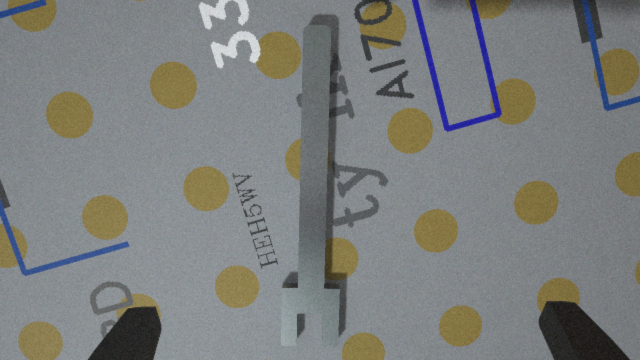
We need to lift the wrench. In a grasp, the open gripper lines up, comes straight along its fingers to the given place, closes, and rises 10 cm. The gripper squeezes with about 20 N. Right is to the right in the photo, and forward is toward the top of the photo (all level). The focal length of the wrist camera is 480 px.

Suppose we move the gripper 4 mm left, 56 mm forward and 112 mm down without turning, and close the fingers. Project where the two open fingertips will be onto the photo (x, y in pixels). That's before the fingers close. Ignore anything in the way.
(221, 103) and (425, 102)

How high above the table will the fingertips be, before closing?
14 mm

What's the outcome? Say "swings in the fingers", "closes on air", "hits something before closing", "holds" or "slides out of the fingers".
closes on air
